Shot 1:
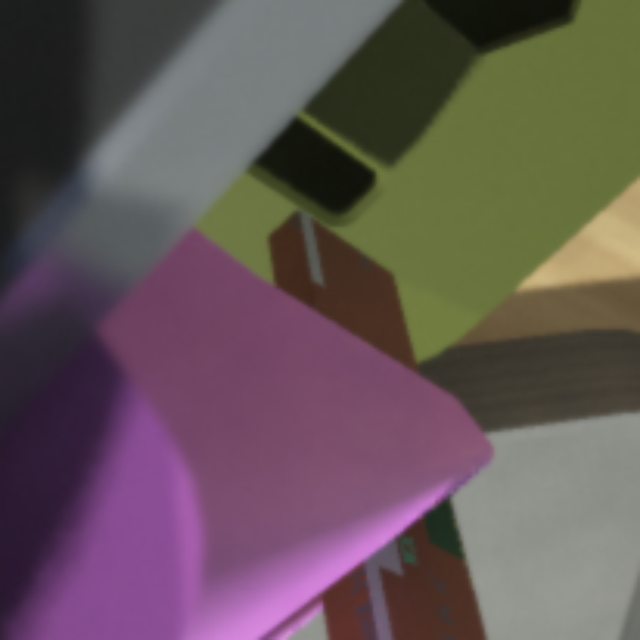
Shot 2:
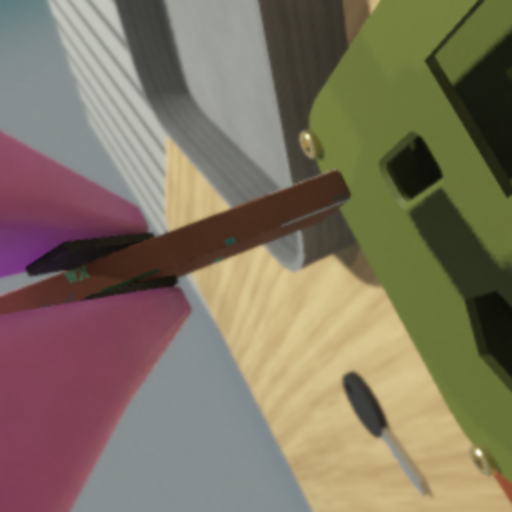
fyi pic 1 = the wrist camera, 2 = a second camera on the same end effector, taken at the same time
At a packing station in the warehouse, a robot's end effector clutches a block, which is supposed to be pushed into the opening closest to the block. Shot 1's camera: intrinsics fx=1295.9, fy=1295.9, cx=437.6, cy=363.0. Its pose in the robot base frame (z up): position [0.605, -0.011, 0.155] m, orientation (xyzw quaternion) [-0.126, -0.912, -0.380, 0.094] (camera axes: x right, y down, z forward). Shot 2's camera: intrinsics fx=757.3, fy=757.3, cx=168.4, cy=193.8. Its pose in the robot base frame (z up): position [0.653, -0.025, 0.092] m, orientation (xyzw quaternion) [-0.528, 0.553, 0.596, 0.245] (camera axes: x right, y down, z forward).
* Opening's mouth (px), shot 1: [311, 167]
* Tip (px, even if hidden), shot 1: [331, 254]
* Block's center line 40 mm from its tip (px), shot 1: [391, 546]
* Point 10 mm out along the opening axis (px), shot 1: [329, 220]
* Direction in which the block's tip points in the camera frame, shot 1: [-0.19, -0.68, 0.71]
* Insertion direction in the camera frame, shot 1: [-0.27, -0.67, 0.69]
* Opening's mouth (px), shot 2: [408, 172]
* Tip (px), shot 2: [331, 195]
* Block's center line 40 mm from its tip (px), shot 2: [97, 285]
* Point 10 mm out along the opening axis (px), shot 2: [355, 197]
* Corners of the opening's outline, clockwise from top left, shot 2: [379, 167], [416, 133], [442, 177], [401, 206]
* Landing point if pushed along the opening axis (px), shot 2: [399, 163]
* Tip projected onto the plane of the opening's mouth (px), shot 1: [307, 185]
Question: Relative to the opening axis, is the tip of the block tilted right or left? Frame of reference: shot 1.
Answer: Right
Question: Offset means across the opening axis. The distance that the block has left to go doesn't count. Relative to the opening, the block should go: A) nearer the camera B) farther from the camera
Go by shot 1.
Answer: A
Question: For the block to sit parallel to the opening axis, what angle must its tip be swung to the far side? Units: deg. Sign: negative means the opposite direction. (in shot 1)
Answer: -1
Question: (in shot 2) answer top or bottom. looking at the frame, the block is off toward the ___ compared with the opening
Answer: top
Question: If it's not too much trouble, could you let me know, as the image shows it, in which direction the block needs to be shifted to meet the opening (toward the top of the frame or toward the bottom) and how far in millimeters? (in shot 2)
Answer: Toward the bottom of the frame, 2 mm
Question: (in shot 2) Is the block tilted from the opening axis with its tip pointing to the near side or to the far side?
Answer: Far side
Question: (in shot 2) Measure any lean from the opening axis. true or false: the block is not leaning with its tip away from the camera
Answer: false
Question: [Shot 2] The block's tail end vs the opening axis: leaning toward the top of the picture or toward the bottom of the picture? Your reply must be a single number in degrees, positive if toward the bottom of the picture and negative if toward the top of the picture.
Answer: -4
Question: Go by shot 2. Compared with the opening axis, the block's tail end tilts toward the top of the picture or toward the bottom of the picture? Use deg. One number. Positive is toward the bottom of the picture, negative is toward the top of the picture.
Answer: -4
